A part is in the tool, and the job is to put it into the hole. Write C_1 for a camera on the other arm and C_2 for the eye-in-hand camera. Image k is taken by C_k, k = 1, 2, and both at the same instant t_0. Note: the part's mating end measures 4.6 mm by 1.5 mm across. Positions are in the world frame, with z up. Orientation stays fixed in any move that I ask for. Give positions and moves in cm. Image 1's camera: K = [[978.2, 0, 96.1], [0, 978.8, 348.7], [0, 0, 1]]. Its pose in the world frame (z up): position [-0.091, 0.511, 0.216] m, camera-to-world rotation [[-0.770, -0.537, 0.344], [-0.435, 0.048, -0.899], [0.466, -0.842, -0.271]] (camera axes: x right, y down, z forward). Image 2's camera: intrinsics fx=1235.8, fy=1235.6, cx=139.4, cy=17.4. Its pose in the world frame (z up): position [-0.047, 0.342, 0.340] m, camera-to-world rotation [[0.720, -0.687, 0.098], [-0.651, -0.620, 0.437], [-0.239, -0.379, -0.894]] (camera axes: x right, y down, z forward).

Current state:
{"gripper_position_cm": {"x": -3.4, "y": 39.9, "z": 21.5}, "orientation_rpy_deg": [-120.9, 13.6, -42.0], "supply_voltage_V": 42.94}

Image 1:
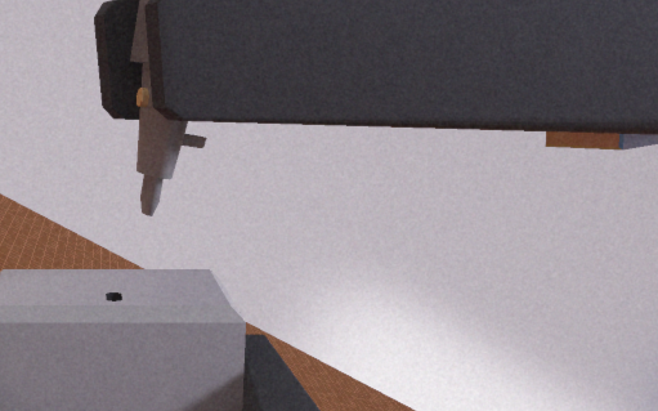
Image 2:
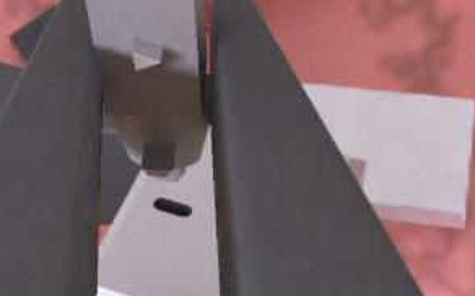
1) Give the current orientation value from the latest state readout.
[-120.9, 13.6, -42.0]

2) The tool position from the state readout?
{"x": -3.4, "y": 39.9, "z": 21.5}

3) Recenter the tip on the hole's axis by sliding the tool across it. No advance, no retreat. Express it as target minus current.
{"x": 0.3, "y": 0.3, "z": -0.2}

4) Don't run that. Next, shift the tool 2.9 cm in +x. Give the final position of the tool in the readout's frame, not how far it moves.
{"x": -0.5, "y": 39.9, "z": 21.5}
